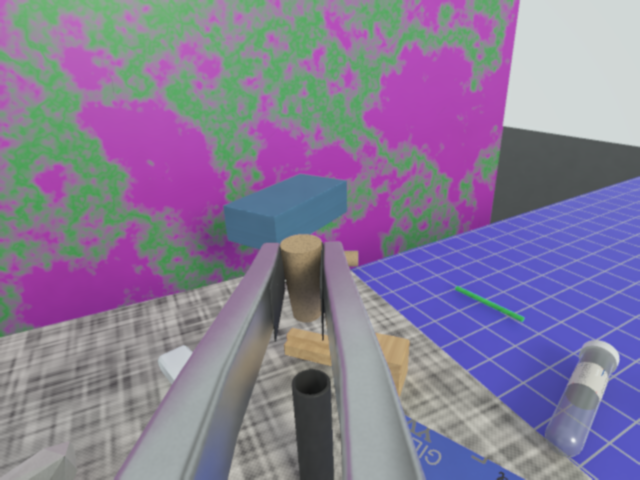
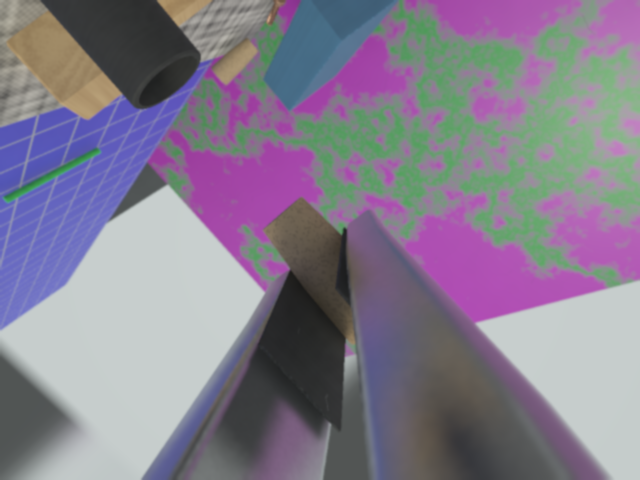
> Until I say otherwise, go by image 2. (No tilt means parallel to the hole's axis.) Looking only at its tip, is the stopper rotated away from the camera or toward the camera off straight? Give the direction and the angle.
Away from the camera, 2°
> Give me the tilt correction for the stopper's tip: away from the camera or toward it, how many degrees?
Toward the camera, 2°
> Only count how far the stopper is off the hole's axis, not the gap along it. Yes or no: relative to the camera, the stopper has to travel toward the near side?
Yes
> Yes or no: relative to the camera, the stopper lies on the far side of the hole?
Yes
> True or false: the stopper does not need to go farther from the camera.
True
